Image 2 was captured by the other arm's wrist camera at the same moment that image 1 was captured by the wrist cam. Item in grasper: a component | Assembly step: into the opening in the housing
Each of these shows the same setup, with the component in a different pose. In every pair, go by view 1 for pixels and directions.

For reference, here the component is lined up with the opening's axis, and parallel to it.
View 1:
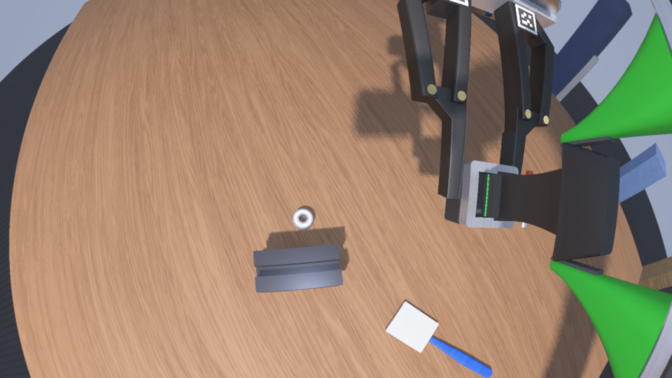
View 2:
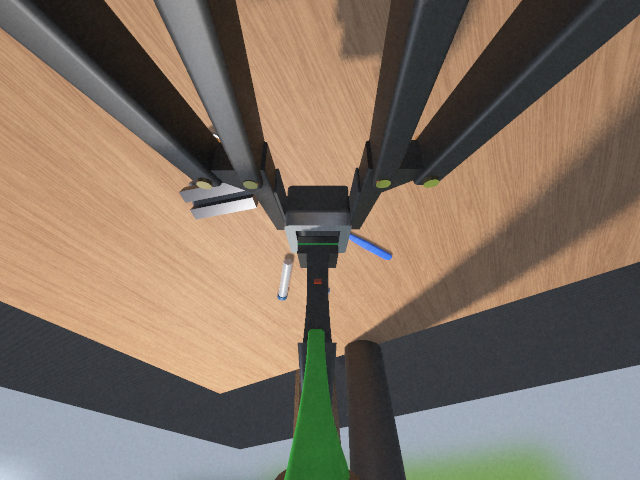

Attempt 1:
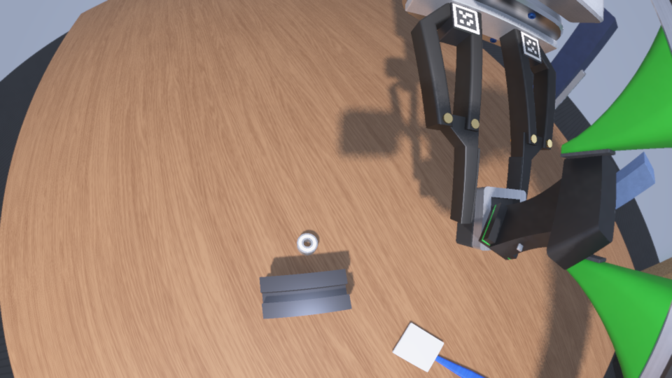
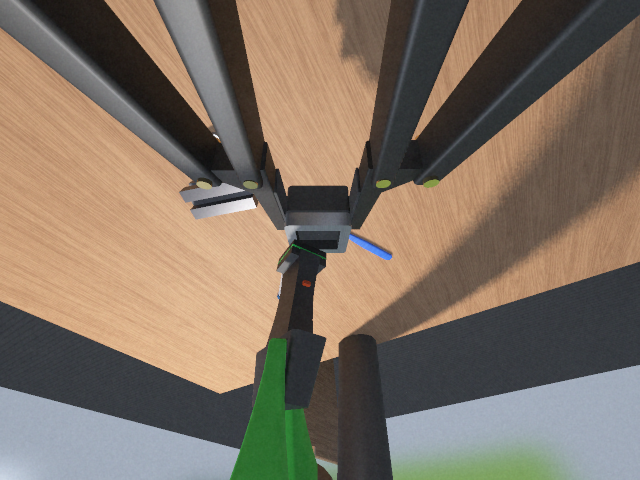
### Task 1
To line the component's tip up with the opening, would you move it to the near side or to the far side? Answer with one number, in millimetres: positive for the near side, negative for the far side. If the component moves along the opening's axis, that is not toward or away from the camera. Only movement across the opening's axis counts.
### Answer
-7.6

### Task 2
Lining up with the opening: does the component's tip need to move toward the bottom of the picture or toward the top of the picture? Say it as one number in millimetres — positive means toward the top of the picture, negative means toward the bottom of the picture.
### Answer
7.2

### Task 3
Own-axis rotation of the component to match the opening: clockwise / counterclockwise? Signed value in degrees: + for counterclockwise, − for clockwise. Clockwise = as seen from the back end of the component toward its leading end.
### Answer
30.2

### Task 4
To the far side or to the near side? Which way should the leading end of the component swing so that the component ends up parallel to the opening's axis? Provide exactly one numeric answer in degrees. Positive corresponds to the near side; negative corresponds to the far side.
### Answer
5.5

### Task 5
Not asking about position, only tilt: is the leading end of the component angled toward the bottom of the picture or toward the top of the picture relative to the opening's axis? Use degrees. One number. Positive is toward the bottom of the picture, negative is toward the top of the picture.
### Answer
14.8

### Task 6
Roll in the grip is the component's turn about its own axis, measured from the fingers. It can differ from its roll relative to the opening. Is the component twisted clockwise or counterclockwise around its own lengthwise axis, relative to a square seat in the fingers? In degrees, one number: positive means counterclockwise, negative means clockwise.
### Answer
-29.4
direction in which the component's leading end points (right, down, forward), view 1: [-0.03, 0.31, 0.95]
